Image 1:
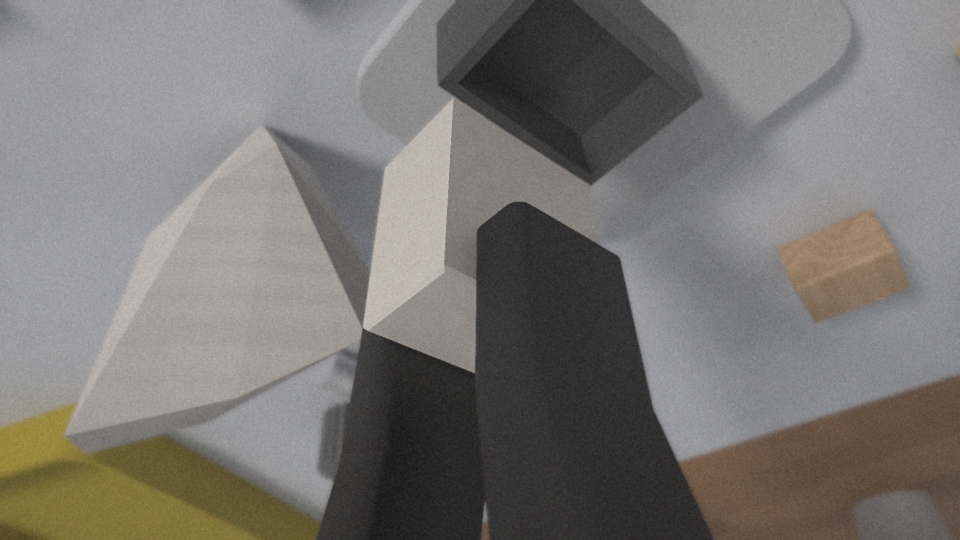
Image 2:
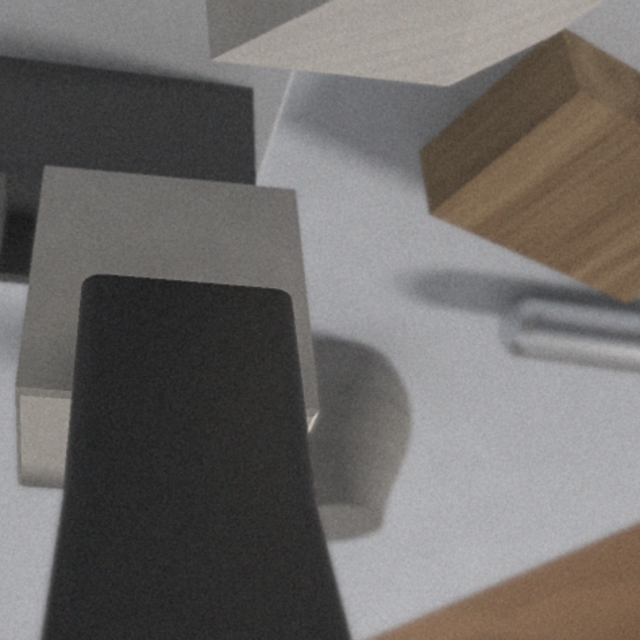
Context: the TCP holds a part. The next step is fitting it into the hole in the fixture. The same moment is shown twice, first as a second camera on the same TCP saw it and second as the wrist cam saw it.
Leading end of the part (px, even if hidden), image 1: [488, 174]
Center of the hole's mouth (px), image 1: [573, 90]
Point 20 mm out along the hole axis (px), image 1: [590, 162]
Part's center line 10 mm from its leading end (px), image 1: [488, 216]
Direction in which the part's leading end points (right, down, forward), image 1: [0.01, -0.80, 0.60]
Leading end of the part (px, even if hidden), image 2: [162, 231]
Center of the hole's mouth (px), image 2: [109, 238]
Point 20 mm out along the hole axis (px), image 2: [100, 346]
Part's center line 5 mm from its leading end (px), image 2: [162, 259]
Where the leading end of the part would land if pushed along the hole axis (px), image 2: [165, 165]
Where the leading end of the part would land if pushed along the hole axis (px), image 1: [485, 133]

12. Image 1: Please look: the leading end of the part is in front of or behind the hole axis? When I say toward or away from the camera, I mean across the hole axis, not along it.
Behind

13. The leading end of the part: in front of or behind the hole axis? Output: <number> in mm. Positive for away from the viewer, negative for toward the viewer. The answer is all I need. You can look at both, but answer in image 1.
6

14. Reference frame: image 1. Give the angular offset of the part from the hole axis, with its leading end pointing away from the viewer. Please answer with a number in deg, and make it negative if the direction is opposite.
-3

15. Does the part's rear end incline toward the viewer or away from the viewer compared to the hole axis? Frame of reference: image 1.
Away

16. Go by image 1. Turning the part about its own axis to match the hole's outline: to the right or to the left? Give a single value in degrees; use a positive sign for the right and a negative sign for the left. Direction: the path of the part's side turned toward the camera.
1

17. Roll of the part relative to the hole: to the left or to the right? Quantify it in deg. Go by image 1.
1 deg left

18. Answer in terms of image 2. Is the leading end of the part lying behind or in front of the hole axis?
In front
